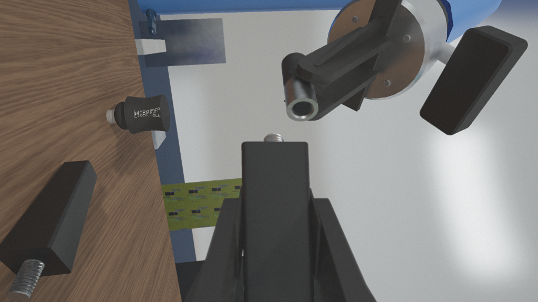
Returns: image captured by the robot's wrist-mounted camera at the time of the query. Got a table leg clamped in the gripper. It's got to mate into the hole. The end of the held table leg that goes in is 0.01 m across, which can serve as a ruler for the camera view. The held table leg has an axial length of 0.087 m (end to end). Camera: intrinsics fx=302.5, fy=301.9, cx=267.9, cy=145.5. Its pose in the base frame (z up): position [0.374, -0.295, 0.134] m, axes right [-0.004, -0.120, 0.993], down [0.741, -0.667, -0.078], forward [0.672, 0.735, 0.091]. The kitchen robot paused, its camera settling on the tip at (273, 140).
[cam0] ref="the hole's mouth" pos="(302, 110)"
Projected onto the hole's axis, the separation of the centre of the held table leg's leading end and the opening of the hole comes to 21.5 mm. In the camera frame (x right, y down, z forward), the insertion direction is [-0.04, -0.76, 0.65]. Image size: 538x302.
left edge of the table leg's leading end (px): (263, 141)
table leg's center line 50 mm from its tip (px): (276, 231)
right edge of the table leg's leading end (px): (283, 139)
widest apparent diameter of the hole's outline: 20 px
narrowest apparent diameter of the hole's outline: 15 px
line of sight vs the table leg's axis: 39 degrees
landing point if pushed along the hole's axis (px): (271, 109)
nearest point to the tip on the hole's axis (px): (307, 141)
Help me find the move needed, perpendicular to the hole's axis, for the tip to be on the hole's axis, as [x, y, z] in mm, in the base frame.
[0.8, -1.2, 16.0]
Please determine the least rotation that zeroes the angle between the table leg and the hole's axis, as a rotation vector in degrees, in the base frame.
[-2, -1, 10]
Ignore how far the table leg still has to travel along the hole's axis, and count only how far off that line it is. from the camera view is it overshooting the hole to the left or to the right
to the left
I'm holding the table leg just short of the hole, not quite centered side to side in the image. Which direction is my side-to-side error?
Leftward.
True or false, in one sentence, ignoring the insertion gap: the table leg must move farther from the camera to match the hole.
True, it must move farther from the camera.
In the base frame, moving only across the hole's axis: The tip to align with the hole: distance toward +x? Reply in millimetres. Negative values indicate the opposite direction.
0.8
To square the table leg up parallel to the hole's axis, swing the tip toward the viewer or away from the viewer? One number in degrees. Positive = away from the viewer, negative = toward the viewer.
-10
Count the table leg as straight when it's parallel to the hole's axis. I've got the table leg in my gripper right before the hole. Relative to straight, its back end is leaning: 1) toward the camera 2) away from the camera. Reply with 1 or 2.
1
